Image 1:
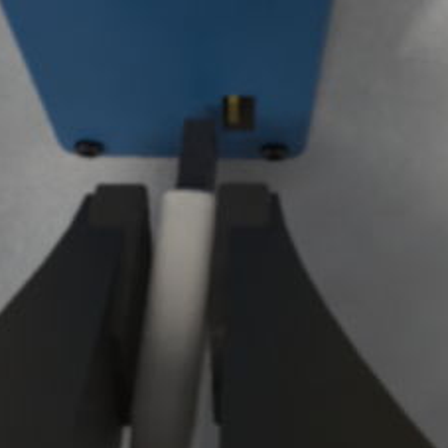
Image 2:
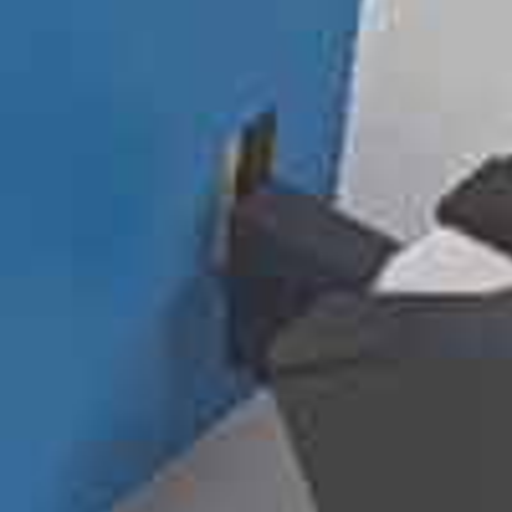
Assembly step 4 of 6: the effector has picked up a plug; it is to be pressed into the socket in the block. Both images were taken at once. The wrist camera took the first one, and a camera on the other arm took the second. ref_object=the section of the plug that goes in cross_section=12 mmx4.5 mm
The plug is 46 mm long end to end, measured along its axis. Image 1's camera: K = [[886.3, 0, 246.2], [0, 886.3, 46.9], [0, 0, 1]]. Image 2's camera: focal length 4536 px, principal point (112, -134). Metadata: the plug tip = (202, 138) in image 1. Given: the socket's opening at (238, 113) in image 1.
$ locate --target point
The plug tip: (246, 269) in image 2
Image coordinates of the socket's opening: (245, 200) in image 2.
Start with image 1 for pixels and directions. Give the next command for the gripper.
Swing the plug's rear end 4 degrees right and 3 degrees to the far side, pivoting on its tip. Move the plug 0.5 cm right. Then guide it straight in.
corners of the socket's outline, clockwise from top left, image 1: (222, 95), (256, 95), (254, 131), (222, 130)
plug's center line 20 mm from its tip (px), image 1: (186, 267)
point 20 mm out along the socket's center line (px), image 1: (236, 242)
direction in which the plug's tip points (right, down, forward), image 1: [0.08, -0.83, 0.55]
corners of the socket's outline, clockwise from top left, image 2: (230, 137), (279, 101), (260, 261), (212, 298)
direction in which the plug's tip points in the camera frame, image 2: [-0.74, -0.36, 0.56]
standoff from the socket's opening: 0.4 cm
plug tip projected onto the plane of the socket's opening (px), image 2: (192, 239)
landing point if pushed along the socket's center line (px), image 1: (203, 113)
